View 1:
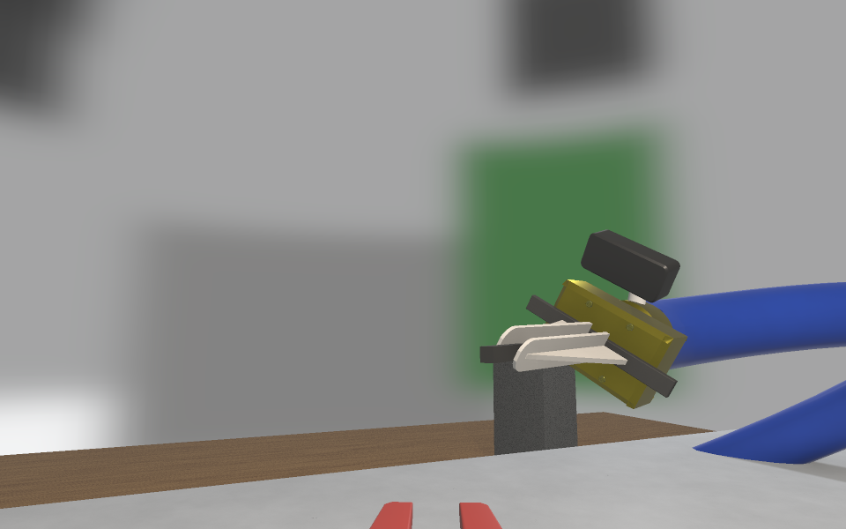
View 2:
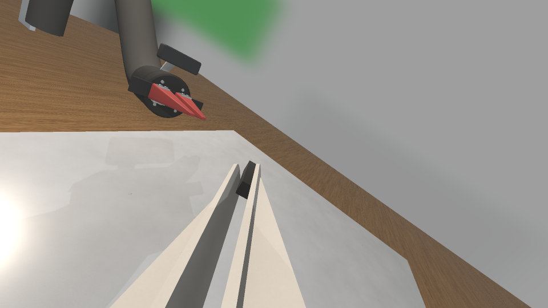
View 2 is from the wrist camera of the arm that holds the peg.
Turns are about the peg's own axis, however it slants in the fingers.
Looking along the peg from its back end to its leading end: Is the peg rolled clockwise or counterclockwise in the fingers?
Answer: clockwise
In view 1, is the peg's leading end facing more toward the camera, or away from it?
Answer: toward
